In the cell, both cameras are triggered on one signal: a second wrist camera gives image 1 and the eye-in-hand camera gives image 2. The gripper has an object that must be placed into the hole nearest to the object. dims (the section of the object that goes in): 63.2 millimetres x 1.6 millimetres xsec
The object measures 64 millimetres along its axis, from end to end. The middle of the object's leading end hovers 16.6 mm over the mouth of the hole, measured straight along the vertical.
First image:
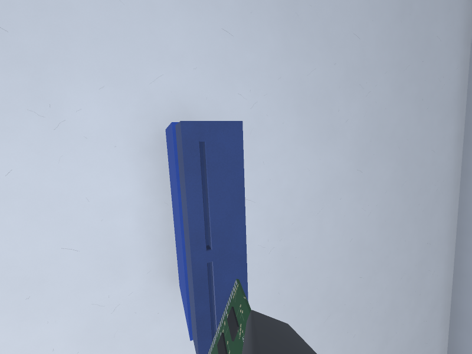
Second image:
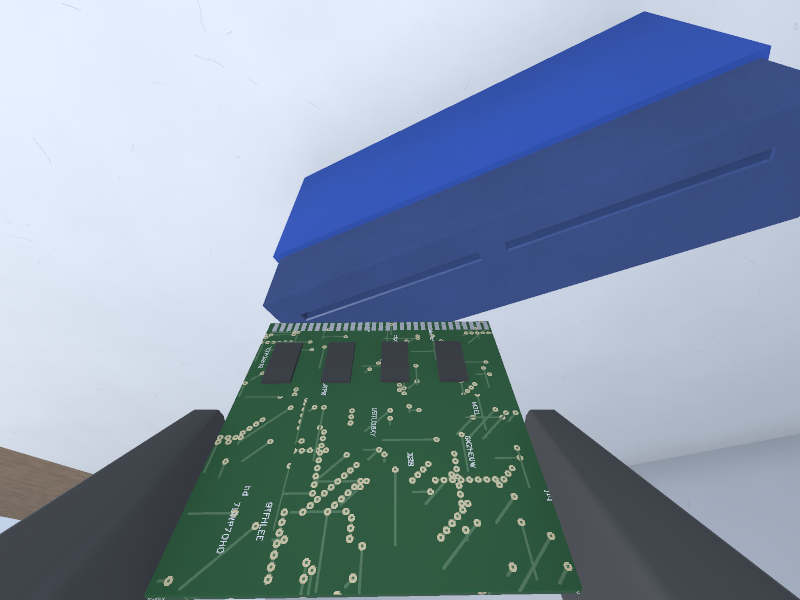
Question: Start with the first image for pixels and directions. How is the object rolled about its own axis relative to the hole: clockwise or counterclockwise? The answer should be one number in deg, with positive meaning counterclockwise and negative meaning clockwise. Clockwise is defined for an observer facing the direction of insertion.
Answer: -25
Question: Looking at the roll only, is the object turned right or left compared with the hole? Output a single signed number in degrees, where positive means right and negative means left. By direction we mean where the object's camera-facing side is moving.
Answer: +25
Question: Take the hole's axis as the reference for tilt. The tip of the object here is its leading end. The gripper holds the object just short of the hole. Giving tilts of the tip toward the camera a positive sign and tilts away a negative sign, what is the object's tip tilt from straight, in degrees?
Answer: -7°
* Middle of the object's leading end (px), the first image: (217, 332)
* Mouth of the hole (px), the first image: (212, 309)
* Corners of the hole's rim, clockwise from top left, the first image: (207, 263), (212, 262), (217, 351), (213, 353)
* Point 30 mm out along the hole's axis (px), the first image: (228, 352)
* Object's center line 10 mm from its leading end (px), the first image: (219, 347)
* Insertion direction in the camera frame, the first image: [-0.37, -0.14, 0.92]
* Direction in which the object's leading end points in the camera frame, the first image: [-0.21, -0.07, 0.98]
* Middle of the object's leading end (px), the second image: (379, 323)
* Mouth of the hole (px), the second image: (384, 289)
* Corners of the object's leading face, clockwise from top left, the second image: (274, 322), (484, 320), (483, 325), (275, 326)
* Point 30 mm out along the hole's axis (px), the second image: (381, 365)
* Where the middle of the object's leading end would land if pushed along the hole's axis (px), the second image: (381, 285)
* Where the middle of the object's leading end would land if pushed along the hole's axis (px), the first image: (209, 310)
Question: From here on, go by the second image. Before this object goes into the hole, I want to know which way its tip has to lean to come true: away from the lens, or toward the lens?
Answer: Toward the lens
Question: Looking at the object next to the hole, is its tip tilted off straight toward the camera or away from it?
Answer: Its tip is tilted off away from the camera.
